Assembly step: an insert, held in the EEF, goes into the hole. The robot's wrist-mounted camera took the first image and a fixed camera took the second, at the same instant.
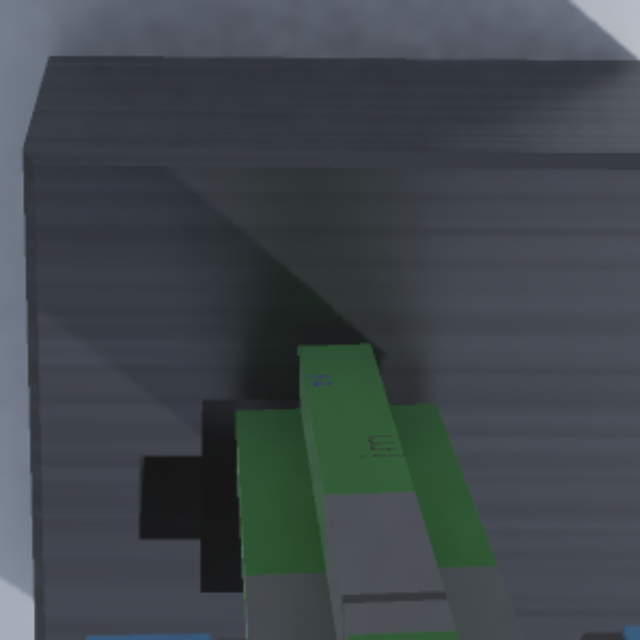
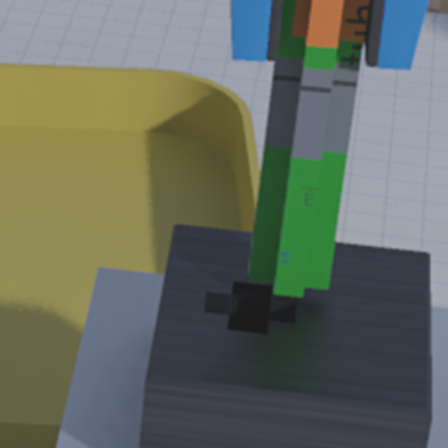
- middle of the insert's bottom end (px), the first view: [336, 441]
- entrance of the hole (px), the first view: [249, 498]
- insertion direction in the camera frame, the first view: [-0.01, -0.31, 0.95]
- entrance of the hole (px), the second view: [250, 307]
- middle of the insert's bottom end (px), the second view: [287, 279]
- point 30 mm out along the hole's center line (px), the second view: [268, 157]
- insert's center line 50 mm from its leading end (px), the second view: [324, 5]
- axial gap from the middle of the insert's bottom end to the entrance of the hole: 2.7 mm
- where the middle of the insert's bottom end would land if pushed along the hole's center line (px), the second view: [286, 292]
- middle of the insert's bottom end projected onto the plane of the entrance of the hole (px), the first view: [334, 422]

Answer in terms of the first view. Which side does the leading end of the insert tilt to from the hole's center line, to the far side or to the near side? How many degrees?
far side, 9°

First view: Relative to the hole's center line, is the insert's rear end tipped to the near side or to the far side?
near side

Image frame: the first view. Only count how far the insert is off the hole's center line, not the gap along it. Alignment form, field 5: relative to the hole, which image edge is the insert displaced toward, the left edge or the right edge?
Right edge

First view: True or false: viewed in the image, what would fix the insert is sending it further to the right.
False

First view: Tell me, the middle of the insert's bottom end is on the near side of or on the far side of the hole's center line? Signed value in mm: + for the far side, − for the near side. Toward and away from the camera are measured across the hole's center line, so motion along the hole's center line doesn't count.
-5.6

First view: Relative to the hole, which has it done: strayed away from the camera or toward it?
toward

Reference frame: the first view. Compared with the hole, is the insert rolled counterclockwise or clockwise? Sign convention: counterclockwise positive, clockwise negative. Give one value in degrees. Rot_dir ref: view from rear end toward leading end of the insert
2

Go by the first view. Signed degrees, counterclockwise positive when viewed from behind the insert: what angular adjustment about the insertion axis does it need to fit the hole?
-2
